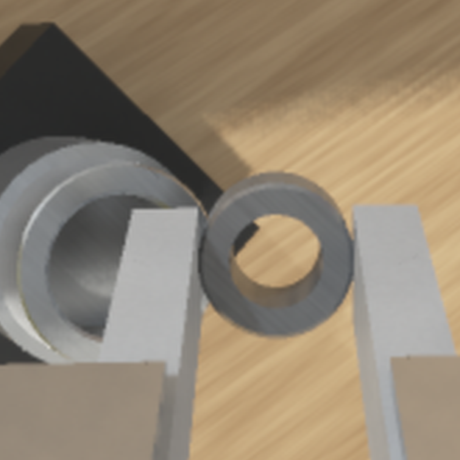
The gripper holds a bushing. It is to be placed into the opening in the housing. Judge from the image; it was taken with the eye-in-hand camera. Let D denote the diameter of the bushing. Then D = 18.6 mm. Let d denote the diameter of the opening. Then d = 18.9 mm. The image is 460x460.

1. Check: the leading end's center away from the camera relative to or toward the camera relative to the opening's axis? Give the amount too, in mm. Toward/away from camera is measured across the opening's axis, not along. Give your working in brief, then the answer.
Leading end at (276, 243), opening at (121, 267)
Gap along the axis ≈ 11.7 mm
Pushed straight in, it lands at (241, 234)
Its miss has a component of 102.9 px away from the camera
Scale that way ≈ 7.08 px/mm
Offset = 102.9 / 7.08 = 14.5 mm
So: away, 14.5 mm

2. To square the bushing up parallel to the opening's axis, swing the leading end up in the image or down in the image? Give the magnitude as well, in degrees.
down, 9°

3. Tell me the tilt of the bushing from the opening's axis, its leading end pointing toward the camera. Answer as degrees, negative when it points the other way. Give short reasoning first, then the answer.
Leading end at (276, 243)
10 mm back along its center line: (276, 255)
If it were straight, that would be at (308, 253)
The difference has a component of 27.0 px toward the camera
At about 7.48 px/mm, that's 27.0 / 7.48 = 3.6 mm
Its tail end leans asin(3.6 / 10) = 21° that way, so its leading end points away from the camera
So: -21

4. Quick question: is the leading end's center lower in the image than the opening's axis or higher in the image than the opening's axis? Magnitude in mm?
higher, 9.2 mm

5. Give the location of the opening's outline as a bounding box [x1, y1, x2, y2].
[50, 195, 189, 339]

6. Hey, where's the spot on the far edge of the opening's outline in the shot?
(185, 288)

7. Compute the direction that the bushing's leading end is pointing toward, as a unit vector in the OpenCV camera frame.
[-0.04, -0.07, 1.00]

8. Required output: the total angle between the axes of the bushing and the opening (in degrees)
23°
